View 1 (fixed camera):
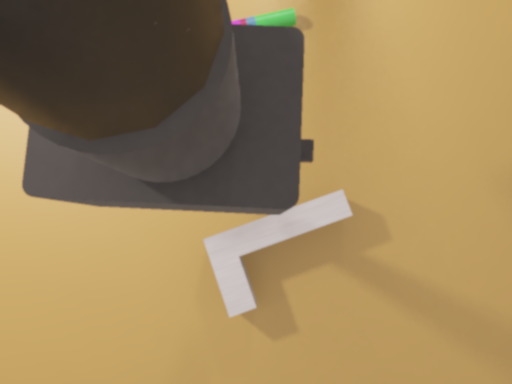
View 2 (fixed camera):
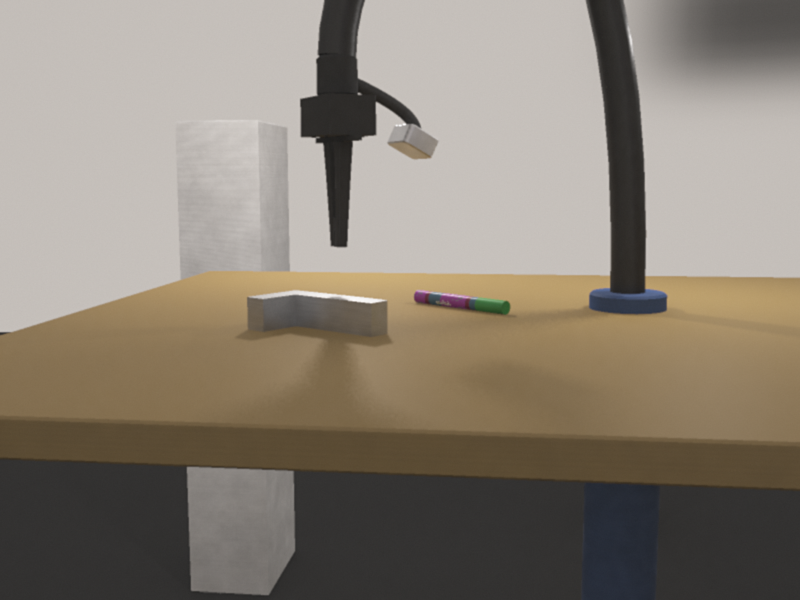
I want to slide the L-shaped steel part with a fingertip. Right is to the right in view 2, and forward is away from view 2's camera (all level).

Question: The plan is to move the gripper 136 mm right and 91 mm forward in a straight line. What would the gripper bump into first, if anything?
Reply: Nothing
